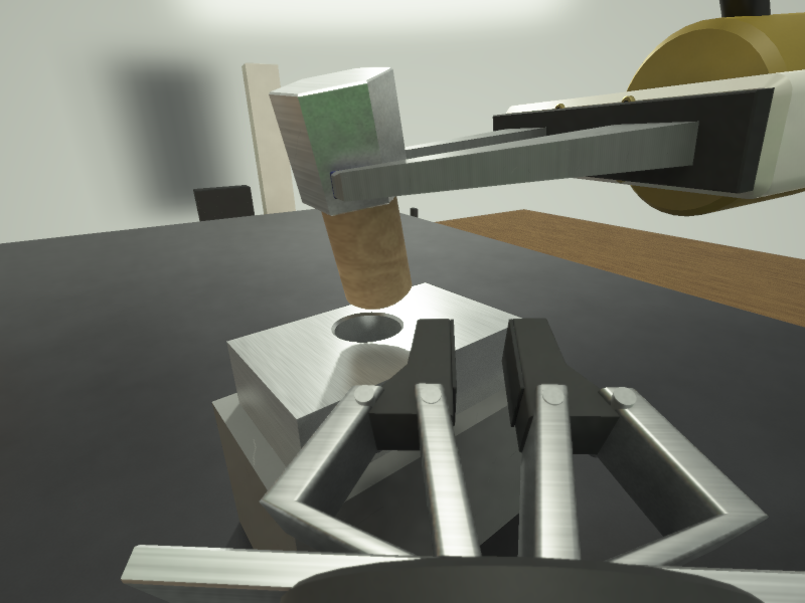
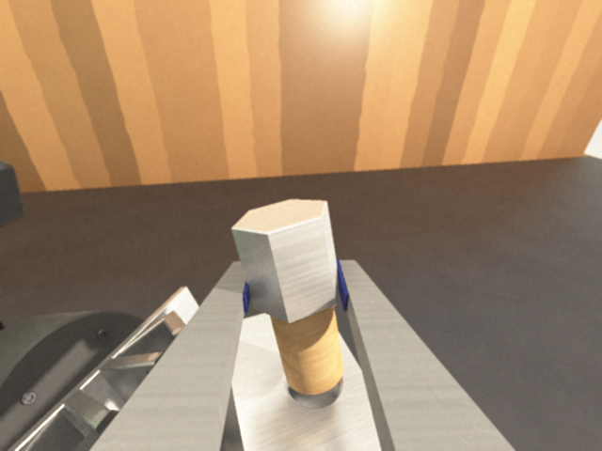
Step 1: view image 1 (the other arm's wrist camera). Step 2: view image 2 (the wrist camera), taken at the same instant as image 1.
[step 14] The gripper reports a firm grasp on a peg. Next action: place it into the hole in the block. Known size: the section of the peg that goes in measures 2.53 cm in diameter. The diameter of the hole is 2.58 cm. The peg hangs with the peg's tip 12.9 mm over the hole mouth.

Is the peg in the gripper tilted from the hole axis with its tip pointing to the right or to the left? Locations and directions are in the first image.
Right
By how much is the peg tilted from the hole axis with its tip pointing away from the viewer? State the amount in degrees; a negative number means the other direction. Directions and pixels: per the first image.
13.4
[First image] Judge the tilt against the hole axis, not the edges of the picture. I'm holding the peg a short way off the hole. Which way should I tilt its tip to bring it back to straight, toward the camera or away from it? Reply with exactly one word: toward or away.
toward
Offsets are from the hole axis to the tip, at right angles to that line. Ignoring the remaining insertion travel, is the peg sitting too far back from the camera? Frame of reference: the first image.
Yes.
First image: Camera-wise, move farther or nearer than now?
Nearer
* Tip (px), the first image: [379, 292]
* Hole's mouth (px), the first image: [367, 325]
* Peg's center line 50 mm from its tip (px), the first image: [349, 161]
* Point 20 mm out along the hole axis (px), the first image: [364, 276]
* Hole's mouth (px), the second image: [313, 378]
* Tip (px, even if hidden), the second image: [314, 372]
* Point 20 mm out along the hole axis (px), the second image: [314, 350]
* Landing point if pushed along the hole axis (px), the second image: [313, 389]
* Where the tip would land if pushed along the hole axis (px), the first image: [381, 323]
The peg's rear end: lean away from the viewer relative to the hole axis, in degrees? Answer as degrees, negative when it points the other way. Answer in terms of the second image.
9.9
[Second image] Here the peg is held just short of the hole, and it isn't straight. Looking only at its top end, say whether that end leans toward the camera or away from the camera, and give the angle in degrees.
Away from the camera, 9.9°
